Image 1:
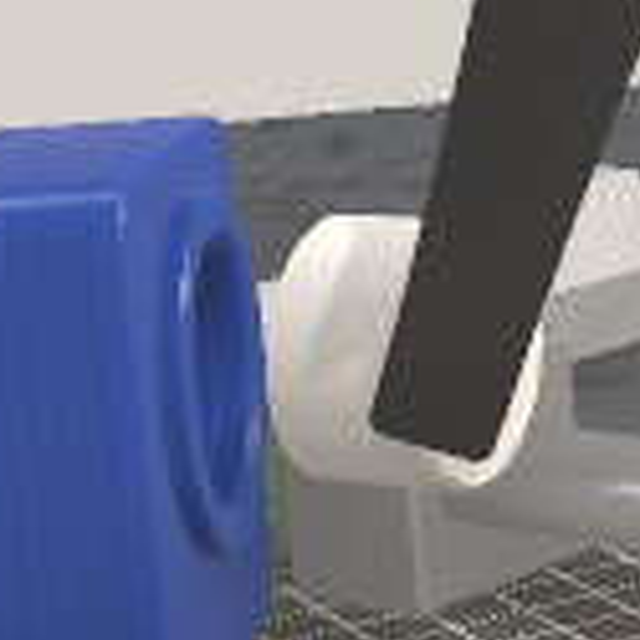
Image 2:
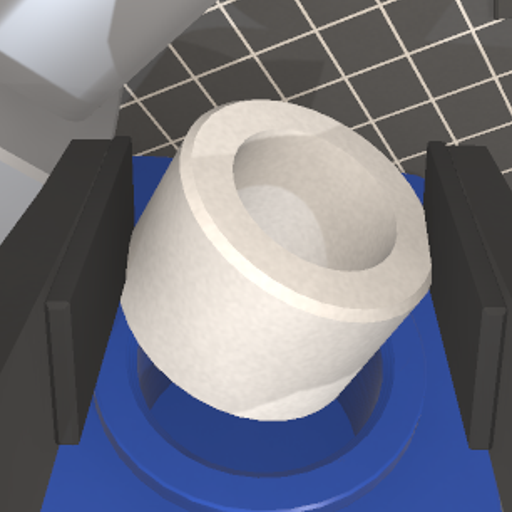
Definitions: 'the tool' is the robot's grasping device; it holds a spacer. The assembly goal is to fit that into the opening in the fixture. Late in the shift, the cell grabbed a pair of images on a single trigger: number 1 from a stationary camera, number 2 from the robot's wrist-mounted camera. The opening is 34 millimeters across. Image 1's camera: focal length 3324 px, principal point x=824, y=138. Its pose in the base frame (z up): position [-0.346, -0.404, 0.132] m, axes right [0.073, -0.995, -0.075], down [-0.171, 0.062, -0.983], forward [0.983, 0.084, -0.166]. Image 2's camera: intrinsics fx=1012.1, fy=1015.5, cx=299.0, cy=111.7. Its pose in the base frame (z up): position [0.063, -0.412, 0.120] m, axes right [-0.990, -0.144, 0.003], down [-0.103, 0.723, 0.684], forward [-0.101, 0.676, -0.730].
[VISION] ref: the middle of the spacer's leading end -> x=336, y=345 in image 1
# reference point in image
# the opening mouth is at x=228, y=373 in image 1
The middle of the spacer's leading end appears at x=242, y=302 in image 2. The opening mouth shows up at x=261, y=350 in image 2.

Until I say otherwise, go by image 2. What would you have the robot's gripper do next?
Tilt the spacer's back end 21° to the left and 5° nearer to the camera, pivoting on its leading end. Move the spacer 3.3 mm to the right and 2.0 mm further from the camera. Then guide it straight in.
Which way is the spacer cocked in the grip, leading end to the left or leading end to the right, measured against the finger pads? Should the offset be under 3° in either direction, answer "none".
left
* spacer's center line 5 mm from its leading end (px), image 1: x=371, y=348
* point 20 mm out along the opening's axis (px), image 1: x=387, y=362
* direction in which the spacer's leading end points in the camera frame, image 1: [-0.92, -0.05, 0.38]
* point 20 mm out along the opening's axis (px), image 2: x=273, y=258
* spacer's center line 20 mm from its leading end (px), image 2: x=313, y=201
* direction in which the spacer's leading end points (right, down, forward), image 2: [-0.45, 0.69, 0.57]
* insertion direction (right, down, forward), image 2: [-0.10, 0.73, 0.68]
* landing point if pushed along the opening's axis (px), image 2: x=236, y=360
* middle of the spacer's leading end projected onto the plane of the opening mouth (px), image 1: x=232, y=352
